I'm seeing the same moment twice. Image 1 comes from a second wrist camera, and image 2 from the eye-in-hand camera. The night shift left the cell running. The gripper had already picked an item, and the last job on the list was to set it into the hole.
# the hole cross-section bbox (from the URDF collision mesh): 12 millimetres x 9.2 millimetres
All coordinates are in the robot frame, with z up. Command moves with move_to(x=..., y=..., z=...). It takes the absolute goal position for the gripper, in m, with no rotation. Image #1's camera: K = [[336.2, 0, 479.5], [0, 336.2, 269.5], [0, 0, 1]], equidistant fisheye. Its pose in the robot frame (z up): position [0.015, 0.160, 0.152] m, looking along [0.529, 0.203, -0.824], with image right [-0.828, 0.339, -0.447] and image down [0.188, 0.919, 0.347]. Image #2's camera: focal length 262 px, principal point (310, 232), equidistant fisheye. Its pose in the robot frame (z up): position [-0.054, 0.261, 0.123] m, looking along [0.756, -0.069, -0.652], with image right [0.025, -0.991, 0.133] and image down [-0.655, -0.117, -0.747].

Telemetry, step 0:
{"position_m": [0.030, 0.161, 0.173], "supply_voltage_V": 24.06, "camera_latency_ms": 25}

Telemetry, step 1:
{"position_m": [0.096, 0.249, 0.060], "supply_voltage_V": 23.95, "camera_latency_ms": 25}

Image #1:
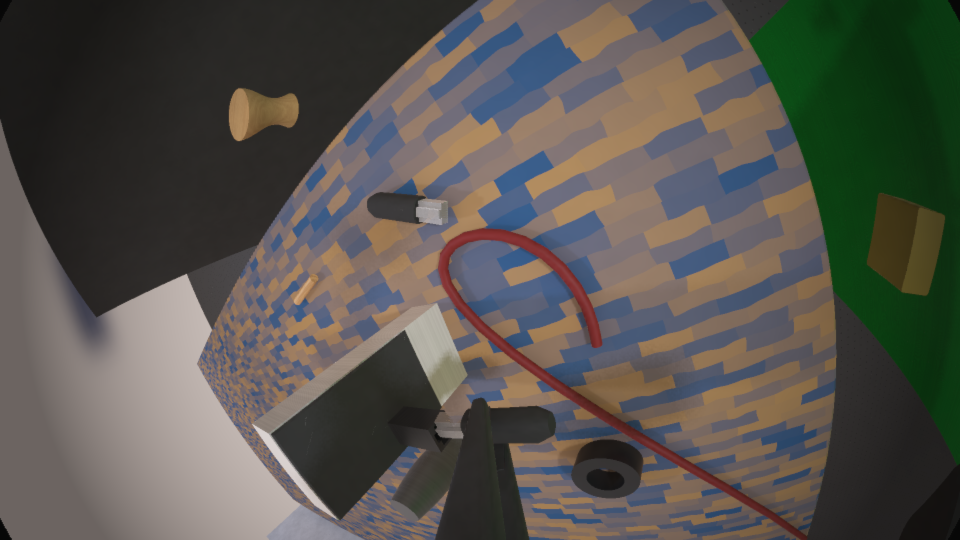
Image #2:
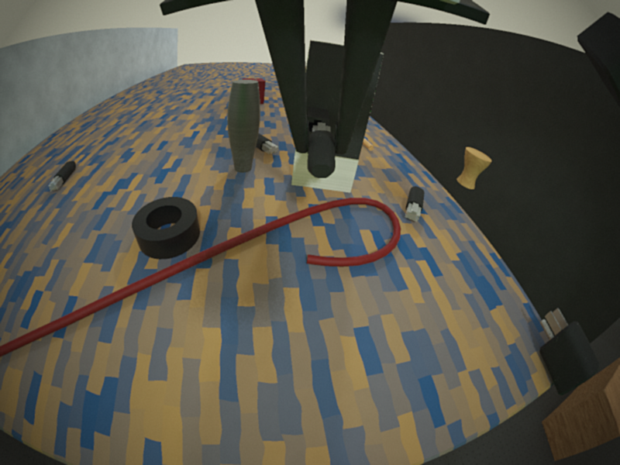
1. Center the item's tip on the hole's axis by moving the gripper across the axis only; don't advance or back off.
move_to(x=0.096, y=0.252, z=0.061)
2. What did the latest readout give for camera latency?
25 ms
